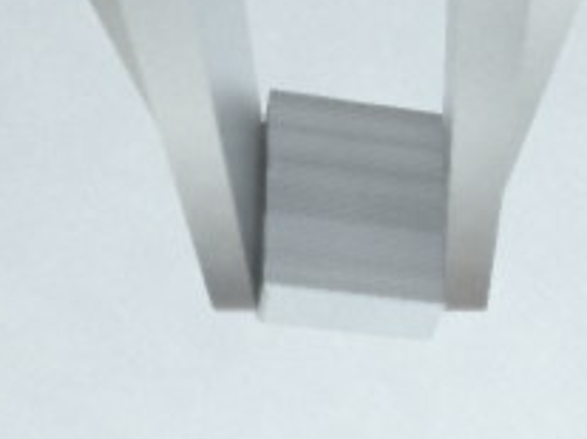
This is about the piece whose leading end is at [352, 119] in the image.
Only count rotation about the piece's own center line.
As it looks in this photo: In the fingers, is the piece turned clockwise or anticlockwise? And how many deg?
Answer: 12° clockwise
